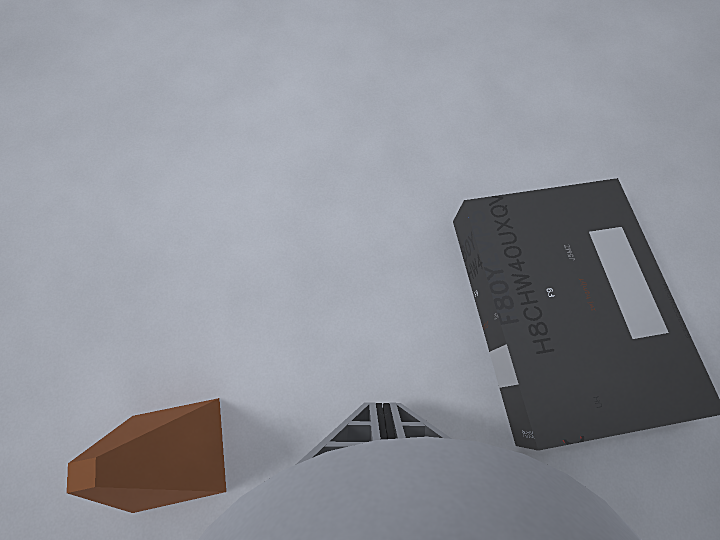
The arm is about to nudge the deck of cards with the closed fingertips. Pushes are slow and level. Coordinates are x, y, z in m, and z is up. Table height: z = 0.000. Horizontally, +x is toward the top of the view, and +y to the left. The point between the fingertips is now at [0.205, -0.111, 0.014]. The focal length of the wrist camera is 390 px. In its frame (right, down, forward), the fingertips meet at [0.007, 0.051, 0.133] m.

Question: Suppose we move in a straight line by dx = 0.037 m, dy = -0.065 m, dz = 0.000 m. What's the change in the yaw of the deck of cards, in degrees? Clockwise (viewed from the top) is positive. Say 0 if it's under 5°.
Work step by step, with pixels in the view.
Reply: The push goes from [382, 419] to [551, 312].
In the view, it goes mostly right.
The center of mass is at [569, 303]. Projected to the push's height, it's at [576, 300].
The push's line passes through the center of mass.
Pushing right, through the center of mass, slides it with almost no turn.
Answer: 0
